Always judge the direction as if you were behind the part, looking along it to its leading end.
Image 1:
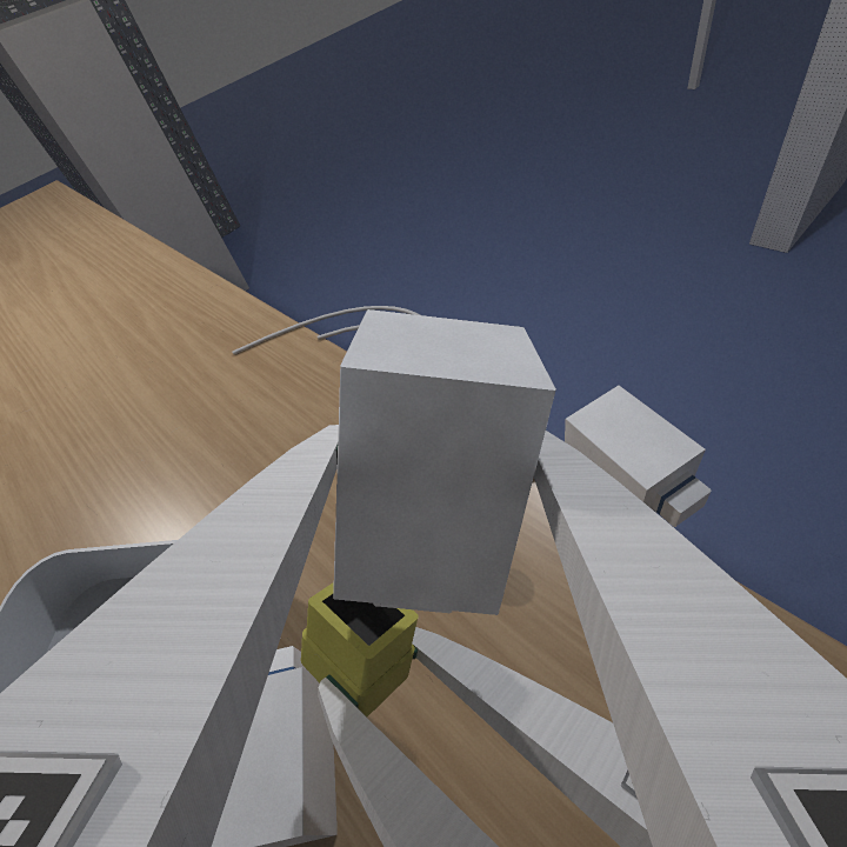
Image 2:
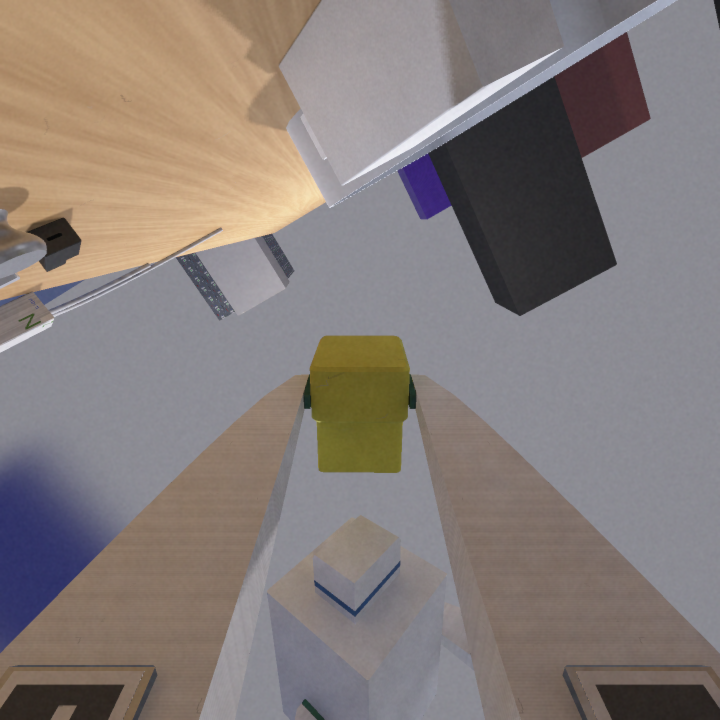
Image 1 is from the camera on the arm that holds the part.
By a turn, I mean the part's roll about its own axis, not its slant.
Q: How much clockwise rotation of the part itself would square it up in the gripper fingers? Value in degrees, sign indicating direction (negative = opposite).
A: 0
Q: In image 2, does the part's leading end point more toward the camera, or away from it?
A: toward
